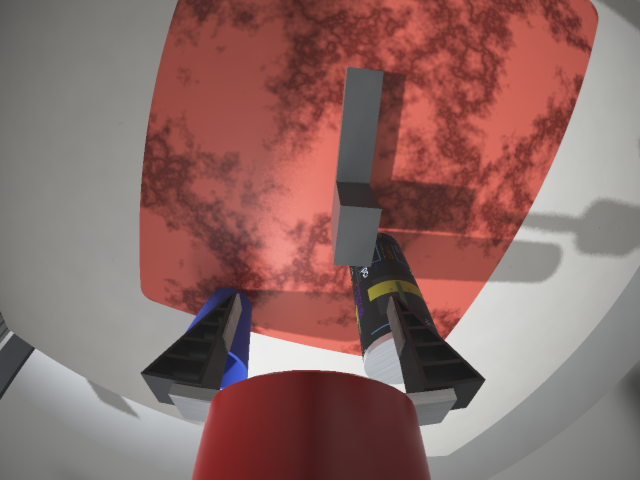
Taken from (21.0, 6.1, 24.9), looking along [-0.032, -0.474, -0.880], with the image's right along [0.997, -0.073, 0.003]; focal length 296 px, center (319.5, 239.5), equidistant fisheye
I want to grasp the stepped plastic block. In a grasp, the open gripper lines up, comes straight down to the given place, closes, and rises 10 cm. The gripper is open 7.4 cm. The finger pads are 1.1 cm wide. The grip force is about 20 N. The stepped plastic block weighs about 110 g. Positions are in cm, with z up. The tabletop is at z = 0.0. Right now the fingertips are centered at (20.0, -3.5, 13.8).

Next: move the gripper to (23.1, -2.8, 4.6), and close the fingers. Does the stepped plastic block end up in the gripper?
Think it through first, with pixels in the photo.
Open fingertips: (306, 211) and (403, 214)
Their height above the table: 4.6 cm
Way in: clear.
The fingers overlap it by 2.2 cm from their tips.
Width at the pads: 2.8 cm
Once gripped, the pads press on it head-on.
Weight: about 110 g
Center of mass: (354, 189), 1.2 cm horizontally from the middle of where it's gripped
The pads can hold that.
Answer: Yes

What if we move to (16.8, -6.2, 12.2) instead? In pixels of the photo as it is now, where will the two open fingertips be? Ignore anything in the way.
(207, 319) and (326, 325)

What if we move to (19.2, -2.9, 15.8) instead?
(211, 320) and (378, 326)

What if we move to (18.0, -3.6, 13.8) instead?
(204, 304) and (347, 309)

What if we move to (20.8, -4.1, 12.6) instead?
(260, 295) and (396, 297)

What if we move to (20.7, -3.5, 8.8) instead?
(267, 250) and (383, 252)

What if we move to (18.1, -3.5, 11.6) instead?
(217, 277) and (346, 281)

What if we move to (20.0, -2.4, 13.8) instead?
(235, 284) and (389, 287)

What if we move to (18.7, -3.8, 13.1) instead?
(221, 298) and (360, 302)
